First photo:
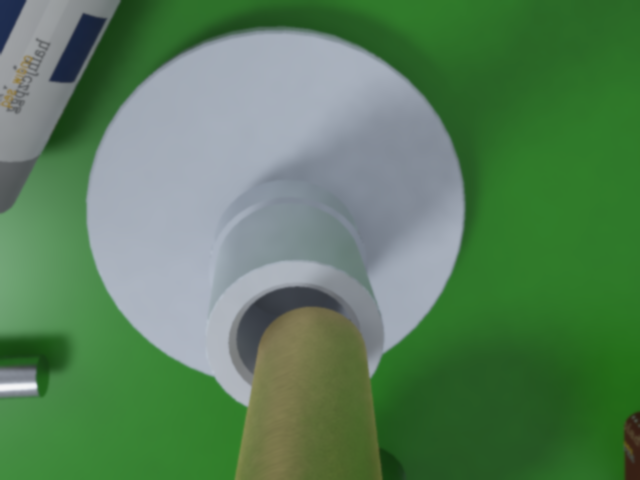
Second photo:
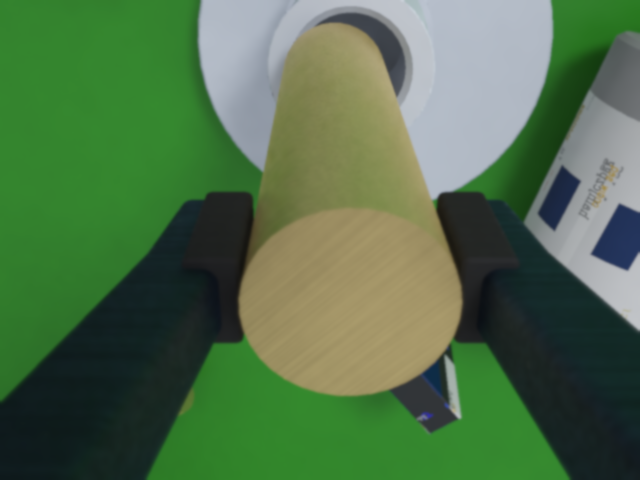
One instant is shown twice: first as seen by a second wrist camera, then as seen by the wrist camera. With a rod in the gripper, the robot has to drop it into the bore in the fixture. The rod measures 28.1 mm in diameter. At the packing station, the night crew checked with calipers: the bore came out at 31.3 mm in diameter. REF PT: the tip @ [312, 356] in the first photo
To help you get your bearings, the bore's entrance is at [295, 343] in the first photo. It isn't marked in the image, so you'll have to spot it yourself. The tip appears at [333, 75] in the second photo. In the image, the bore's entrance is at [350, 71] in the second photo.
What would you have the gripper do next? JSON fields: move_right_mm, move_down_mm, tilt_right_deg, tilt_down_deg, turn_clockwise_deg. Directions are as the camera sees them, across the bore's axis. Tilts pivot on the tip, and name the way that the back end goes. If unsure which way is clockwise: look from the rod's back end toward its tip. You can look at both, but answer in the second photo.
{"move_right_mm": 4.2, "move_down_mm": 0.0, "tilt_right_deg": -5, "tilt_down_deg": 0, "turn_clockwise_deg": 0}
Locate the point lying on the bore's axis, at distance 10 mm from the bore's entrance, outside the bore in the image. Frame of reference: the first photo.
[297, 363]
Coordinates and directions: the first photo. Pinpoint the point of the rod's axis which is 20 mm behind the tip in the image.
[311, 399]
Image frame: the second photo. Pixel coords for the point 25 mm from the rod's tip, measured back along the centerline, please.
[335, 101]
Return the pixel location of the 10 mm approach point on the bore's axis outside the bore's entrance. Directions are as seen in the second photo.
[348, 80]
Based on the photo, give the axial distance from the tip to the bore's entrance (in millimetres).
5.0 mm
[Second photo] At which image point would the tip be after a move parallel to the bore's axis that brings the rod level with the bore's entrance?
[335, 70]
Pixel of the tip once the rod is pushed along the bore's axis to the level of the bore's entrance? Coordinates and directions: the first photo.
[311, 346]
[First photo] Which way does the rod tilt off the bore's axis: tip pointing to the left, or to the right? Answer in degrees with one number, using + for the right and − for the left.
4.6
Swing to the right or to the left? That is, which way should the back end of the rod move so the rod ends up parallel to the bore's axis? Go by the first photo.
Right
